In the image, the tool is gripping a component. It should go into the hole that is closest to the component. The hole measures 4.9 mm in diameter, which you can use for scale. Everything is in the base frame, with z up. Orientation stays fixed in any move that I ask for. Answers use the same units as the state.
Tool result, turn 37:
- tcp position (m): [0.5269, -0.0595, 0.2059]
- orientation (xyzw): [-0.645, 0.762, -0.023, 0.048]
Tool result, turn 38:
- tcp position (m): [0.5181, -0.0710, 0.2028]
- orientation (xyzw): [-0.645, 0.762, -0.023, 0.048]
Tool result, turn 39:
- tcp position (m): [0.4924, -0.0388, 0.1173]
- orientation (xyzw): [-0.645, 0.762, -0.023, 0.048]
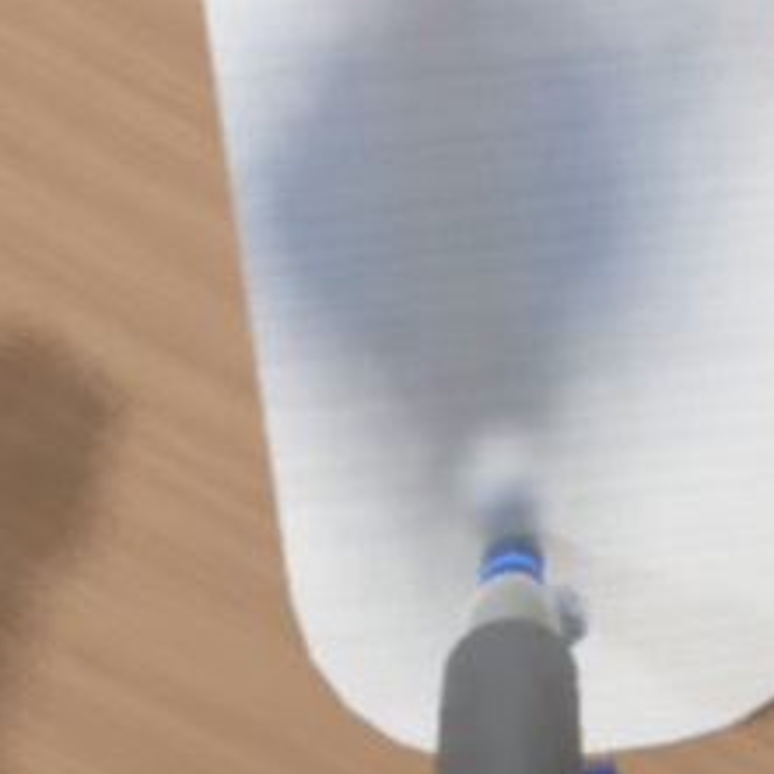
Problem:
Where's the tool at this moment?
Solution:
[0.4924, -0.0388, 0.1173]

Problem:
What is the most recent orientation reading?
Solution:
[-0.645, 0.762, -0.023, 0.048]

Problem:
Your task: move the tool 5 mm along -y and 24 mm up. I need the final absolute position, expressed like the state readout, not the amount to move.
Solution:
[0.4924, -0.0438, 0.1413]

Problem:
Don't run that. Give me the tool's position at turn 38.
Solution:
[0.5181, -0.0710, 0.2028]
